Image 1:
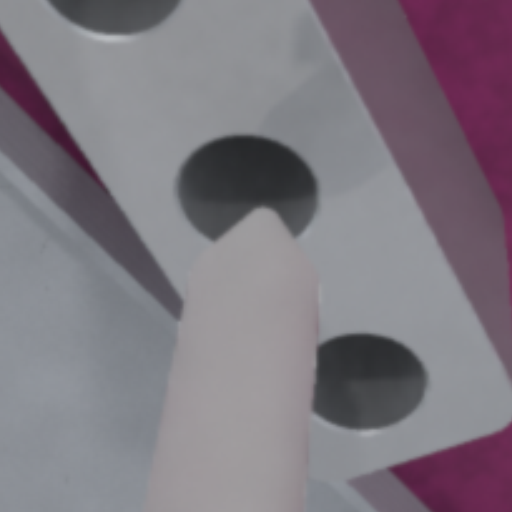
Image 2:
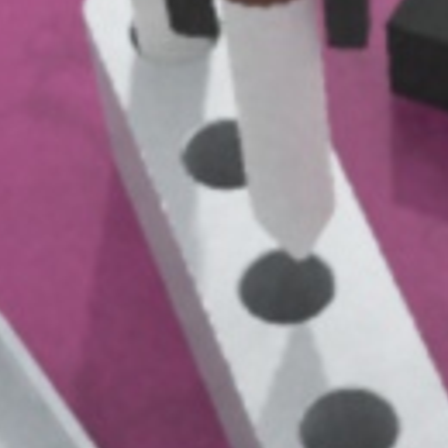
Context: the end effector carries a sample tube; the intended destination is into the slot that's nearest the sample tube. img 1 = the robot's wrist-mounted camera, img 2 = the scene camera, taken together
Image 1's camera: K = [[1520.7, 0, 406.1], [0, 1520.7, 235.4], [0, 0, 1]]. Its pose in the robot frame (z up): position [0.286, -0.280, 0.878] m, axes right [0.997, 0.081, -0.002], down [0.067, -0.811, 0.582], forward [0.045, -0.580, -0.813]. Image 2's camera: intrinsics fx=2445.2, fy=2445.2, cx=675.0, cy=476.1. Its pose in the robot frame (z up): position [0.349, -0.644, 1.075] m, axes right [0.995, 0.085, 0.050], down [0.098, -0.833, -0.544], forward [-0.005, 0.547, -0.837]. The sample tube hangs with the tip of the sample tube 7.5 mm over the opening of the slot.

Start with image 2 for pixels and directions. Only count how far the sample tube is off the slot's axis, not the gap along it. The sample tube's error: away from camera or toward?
Away from the camera.
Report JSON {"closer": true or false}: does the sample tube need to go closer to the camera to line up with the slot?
{"closer": true}
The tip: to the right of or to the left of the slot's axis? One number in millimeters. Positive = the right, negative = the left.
3
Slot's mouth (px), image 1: (247, 197)
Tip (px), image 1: (264, 220)
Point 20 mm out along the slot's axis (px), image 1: (232, 299)
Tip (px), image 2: (299, 251)
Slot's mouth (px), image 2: (287, 285)
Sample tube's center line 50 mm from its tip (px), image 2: (274, 55)
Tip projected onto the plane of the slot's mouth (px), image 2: (302, 277)
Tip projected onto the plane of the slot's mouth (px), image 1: (269, 184)
